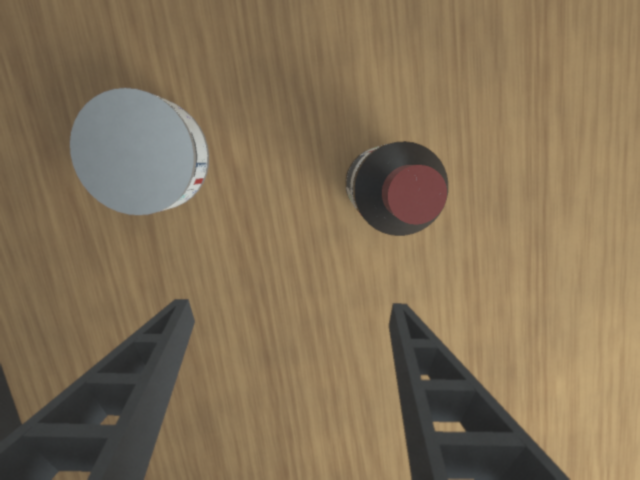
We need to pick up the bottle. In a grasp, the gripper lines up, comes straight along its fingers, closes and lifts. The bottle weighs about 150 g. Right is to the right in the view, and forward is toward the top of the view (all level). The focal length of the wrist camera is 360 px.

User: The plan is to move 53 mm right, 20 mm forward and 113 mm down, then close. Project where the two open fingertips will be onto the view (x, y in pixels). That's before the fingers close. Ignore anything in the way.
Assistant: (344, 205) and (445, 207)

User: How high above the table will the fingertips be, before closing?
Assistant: 73 mm

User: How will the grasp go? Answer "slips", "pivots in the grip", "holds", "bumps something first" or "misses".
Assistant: holds

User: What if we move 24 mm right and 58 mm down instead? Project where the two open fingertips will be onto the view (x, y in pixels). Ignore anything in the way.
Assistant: (287, 261) and (419, 263)

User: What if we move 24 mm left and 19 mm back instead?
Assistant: (120, 365) and (311, 369)
